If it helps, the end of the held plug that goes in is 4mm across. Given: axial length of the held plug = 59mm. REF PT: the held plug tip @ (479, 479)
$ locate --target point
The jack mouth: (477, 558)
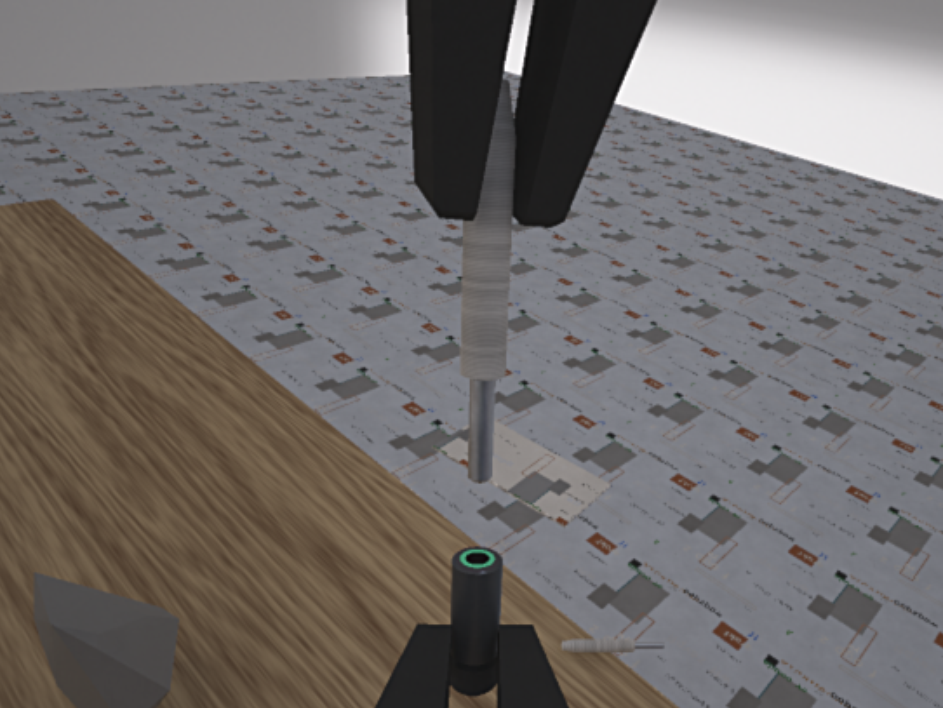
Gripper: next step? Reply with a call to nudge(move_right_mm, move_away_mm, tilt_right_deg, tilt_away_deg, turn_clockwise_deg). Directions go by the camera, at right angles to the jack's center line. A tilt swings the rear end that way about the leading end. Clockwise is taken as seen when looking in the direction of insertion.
nudge(0.0, 0.0, 0, 0, 0)
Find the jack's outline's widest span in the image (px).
25 px
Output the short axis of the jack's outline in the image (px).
13 px
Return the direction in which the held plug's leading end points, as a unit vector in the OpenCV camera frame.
[-0.06, 0.93, 0.36]
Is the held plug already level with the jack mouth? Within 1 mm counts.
No
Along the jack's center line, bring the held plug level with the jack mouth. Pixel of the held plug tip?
(477, 558)
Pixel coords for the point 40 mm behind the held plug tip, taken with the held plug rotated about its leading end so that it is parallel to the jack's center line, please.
(487, 225)
